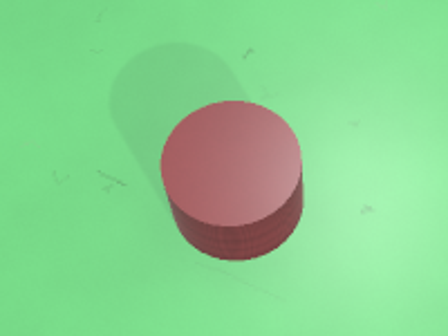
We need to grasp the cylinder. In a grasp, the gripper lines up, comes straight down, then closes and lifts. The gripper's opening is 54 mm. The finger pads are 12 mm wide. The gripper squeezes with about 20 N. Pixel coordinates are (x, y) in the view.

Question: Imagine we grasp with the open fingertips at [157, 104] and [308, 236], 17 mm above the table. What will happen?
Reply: It's held firmly, and lifts cleanly.
